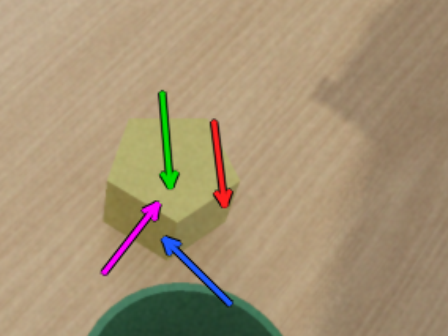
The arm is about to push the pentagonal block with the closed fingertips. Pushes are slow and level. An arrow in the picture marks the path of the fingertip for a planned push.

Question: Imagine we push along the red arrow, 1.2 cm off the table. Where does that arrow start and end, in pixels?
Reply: From (213, 122) to (224, 204)

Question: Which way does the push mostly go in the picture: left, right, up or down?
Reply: down

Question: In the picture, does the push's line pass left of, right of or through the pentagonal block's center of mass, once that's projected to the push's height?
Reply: Right of it

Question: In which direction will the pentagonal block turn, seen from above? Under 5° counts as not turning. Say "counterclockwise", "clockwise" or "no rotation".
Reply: clockwise
